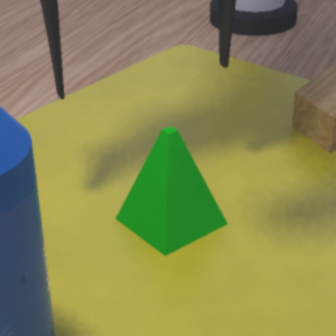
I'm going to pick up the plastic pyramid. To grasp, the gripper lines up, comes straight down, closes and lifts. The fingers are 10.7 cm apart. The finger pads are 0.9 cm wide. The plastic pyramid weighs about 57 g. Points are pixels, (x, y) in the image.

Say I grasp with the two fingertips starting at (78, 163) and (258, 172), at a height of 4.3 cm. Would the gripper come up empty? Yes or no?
Yes
